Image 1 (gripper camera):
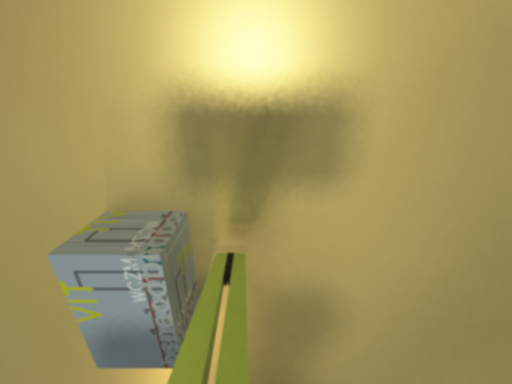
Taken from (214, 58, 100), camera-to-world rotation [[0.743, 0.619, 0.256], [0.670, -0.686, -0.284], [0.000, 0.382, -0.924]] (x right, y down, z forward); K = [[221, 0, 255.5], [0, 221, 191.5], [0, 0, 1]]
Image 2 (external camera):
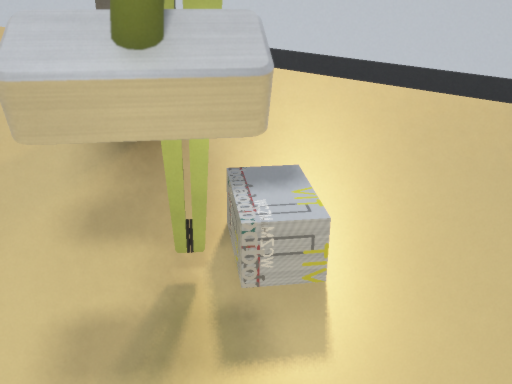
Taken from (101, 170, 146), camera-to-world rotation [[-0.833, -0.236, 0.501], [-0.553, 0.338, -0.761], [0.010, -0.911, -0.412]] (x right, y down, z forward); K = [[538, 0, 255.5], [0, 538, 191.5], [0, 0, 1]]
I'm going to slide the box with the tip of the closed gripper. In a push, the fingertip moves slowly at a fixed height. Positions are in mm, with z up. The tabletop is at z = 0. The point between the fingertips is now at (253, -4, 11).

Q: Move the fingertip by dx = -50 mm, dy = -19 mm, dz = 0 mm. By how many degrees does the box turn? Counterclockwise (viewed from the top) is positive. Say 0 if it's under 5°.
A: 40

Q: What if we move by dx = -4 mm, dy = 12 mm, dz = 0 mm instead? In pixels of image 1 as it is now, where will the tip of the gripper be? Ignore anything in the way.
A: (241, 237)
